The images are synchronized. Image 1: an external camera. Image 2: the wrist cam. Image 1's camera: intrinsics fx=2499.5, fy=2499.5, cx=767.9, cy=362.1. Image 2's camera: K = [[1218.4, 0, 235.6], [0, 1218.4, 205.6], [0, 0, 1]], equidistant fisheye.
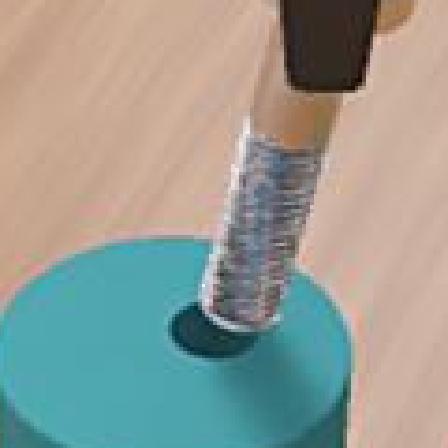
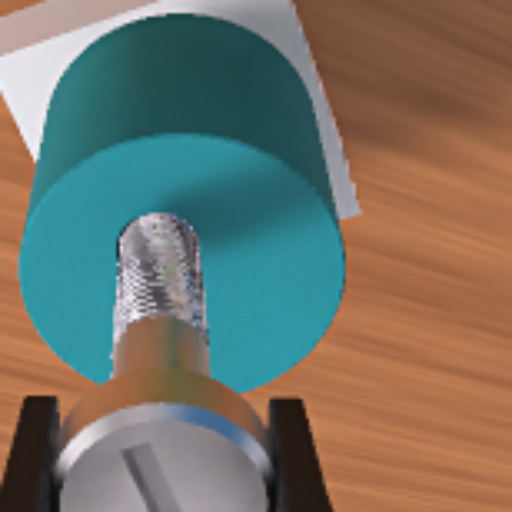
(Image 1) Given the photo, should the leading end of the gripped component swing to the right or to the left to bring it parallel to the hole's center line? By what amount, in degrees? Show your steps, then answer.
Leading end at [239, 305]
30 mm back along its center line: [284, 146]
If it were straight, that would be at [243, 140]
The difference has a component of 40.8 px to the right
At about 7.46 px/mm, that's 40.8 / 7.46 = 5.5 mm
Its back end leans asin(5.5 / 30) = 11° that way, so its leading end points to the left
Final answer: right, 11°

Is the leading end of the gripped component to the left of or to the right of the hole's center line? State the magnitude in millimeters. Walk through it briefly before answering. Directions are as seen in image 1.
Leading end at [239, 305], hole at [214, 329]
Gap along the axis ≈ 4.7 mm
Pushed straight in, it lands at [238, 330]
Its miss has a component of 24.1 px to the right
Scale that way ≈ 7.03 px/mm
Offset = 24.1 / 7.03 = 3.4 mm
Final answer: right, 3.4 mm
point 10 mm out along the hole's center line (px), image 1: [215, 277]
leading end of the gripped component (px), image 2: [159, 247]
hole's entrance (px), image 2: [159, 249]
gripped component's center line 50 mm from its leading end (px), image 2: [162, 425]
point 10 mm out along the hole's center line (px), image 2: [158, 287]
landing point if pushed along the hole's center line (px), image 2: [159, 230]
